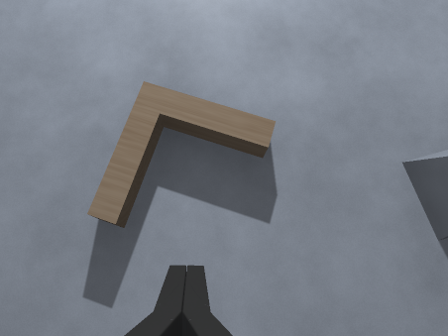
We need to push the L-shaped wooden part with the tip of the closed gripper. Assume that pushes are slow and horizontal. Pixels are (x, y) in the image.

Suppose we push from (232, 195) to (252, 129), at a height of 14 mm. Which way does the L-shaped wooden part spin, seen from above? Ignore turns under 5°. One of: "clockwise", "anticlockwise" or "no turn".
anticlockwise
